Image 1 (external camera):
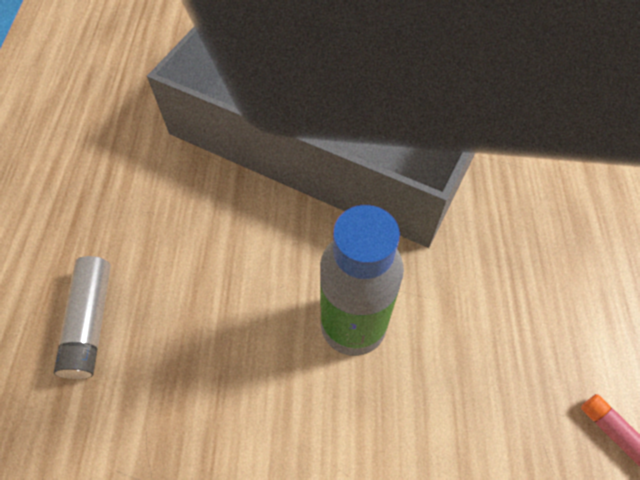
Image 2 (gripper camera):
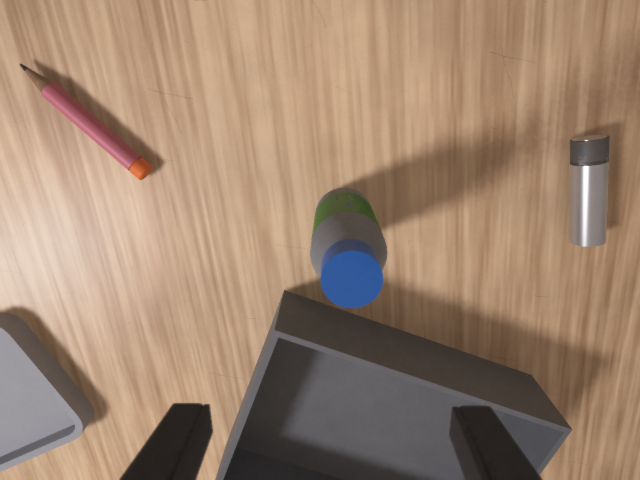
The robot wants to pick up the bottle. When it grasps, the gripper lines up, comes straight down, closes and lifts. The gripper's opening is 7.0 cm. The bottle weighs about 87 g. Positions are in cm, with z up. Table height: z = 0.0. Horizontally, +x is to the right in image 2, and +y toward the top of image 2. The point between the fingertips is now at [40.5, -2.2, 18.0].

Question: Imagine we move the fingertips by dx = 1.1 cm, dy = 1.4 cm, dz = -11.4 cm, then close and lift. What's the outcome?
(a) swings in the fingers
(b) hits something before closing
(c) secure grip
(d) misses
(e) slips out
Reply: c

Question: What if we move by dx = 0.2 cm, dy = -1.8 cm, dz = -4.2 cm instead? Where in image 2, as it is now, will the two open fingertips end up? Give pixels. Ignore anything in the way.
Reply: [249, 376] and [421, 378]
